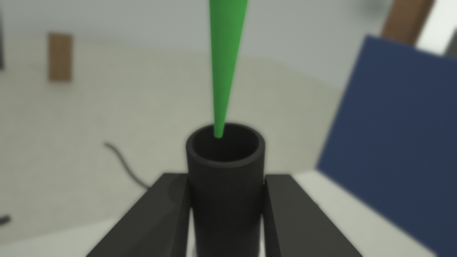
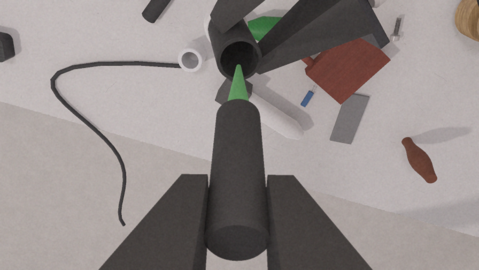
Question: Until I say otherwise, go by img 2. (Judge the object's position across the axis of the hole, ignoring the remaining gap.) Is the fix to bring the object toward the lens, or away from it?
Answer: Toward the lens, 3 mm.

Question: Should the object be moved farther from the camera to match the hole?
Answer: No

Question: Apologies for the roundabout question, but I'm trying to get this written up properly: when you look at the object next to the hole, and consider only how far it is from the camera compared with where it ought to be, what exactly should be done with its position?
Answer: Move it closer to the camera

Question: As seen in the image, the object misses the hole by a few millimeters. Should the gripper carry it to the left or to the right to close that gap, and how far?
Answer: To the right, 1 mm

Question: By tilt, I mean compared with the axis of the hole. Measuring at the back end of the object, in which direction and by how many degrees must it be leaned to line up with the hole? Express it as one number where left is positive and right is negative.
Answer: -9°

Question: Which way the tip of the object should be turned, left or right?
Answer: It should be turned to the left.

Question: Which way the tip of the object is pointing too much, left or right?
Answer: It points too much to the right.
